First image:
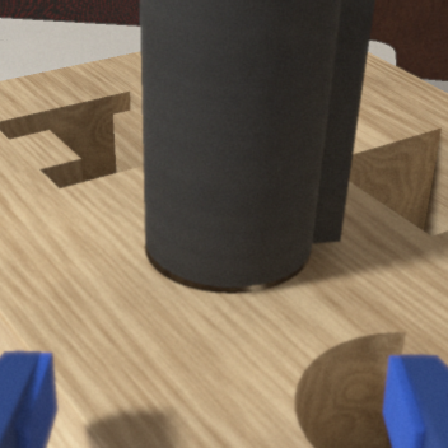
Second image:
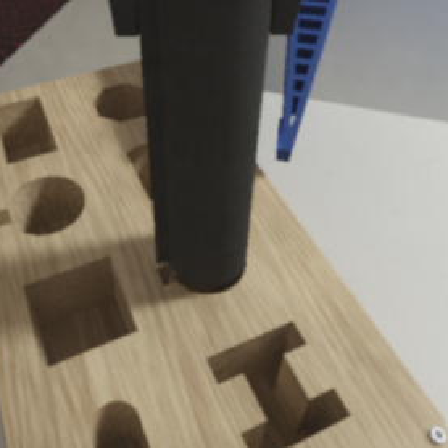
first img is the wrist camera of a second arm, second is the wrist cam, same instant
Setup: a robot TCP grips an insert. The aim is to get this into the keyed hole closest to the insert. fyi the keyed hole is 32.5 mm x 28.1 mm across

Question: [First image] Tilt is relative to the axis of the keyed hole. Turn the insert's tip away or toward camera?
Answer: toward
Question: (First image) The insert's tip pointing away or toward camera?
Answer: away
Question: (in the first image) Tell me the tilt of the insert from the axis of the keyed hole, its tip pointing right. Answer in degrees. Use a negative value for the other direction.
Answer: -1
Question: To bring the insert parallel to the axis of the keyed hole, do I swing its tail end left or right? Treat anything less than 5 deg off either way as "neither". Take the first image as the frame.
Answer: neither
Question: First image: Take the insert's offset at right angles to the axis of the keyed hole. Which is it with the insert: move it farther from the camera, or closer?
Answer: Move it farther from the camera, 1 mm.
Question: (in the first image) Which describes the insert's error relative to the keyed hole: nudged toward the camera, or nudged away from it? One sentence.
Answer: It's nudged toward the camera.
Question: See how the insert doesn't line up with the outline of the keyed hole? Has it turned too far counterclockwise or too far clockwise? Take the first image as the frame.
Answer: clockwise
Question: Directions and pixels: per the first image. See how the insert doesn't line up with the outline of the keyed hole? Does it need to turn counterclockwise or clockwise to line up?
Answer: counterclockwise
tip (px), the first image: (228,237)
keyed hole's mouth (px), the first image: (228,246)
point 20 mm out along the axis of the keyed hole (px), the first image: (230,135)
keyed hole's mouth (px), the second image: (207,259)
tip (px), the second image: (208,253)
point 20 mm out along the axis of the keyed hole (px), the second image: (209,225)
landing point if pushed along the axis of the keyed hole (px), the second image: (207,257)
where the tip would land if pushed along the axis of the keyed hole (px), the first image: (228,249)
